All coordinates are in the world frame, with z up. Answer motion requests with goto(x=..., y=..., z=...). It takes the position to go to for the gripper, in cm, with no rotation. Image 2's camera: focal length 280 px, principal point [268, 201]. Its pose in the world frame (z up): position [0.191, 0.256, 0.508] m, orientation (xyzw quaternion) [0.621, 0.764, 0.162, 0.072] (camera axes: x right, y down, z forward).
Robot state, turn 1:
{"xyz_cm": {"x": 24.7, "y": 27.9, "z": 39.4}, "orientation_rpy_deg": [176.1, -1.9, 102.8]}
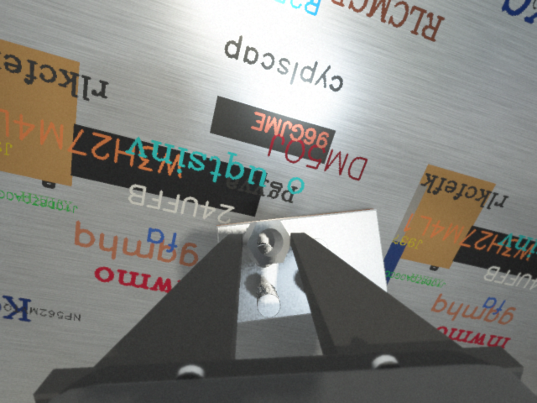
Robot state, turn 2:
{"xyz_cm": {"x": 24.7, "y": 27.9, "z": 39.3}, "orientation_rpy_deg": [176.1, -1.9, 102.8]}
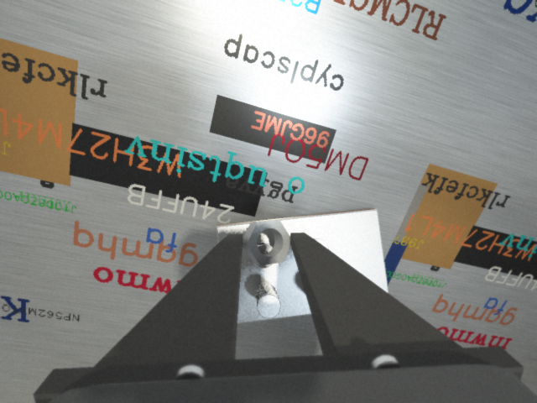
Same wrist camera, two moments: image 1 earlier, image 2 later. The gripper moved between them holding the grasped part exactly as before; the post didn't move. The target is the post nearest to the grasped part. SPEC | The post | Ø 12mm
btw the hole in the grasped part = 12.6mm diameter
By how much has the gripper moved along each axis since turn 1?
{"x": 0.0, "y": 0.0, "z": -0.1}
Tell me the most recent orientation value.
[176.1, -1.9, 102.8]
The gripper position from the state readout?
{"x": 24.7, "y": 27.9, "z": 39.3}
